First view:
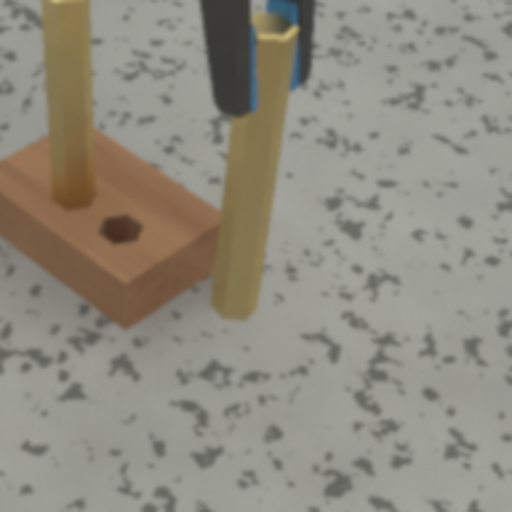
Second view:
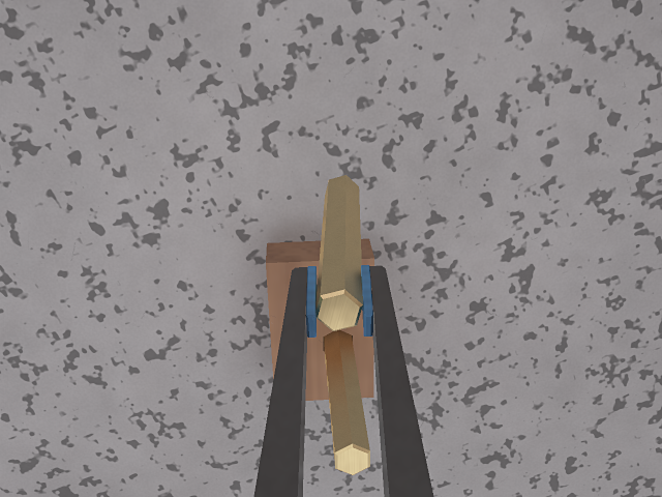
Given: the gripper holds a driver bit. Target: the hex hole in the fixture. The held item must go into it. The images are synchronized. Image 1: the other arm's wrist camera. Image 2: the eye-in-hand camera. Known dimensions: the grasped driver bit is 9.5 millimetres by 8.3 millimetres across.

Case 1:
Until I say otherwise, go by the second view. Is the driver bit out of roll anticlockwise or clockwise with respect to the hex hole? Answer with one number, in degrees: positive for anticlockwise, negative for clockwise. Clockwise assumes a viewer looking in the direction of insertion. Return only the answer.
-15

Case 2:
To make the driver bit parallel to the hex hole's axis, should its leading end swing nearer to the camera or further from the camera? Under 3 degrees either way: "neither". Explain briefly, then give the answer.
Leading end at (341, 190)
50 mm back along its center line: (339, 281)
If it were straight, that would be at (360, 275)
The difference has a component of 2.4 px further from the camera
At about 4.38 px/mm, that's 2.4 / 4.38 = 0.5 mm
Its rear end leans asin(0.5 / 50) = 1° that way, so its leading end points nearer to the camera
Answer: neither

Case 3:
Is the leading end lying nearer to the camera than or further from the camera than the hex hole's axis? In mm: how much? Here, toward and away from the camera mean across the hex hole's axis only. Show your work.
The second view: leading end at (341, 190), hex hole at (337, 300)
The first view: leading end at (233, 308), hex hole at (120, 229)
Let g be the gap along the axis, d the offset away from the second view's camera, and s the offset to the right in the second view
s ≈ 6.4 mm
In the second view it looks -28.8 mm out along the axis: 0.49 g + 0.87 d - 0.03 s = -28.8
In the first view it looks -15.7 mm out along the axis: 0.75 g + 0.42 d - 0.51 s = -15.7
Solving: g = 2.7 mm, d = -34.4 mm
Answer: nearer, 34.4 mm

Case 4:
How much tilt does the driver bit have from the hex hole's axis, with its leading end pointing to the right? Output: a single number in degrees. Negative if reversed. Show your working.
Leading end at (341, 190)
50 mm back along its center line: (339, 281)
If it were straight, that would be at (360, 275)
The difference has a component of 21.2 px to the left
At about 4.93 px/mm, that's 21.2 / 4.93 = 4.3 mm
Its rear end leans asin(4.3 / 50) = 5° that way, so its leading end points to the right
Answer: 5
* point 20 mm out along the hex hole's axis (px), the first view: (120, 154)
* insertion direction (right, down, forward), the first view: [-0.05, 0.65, 0.76]
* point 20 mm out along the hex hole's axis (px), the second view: (342, 336)
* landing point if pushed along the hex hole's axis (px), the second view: (341, 187)
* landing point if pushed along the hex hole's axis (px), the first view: (232, 316)
